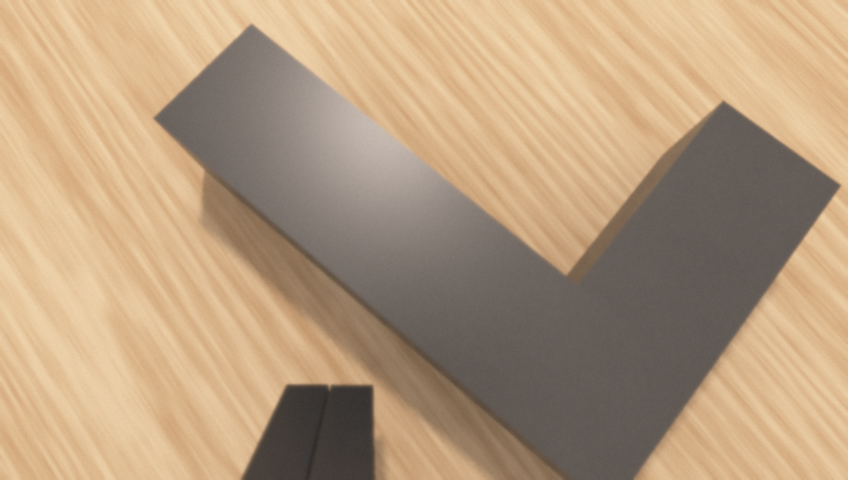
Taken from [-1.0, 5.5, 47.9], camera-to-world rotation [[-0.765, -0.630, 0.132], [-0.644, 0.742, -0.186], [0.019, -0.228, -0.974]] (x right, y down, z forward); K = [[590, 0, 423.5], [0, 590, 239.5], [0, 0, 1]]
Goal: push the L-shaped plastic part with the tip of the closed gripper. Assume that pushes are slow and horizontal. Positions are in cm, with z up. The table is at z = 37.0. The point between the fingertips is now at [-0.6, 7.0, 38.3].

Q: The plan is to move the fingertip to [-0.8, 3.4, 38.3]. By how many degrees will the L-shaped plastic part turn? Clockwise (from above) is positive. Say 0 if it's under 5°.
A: 0
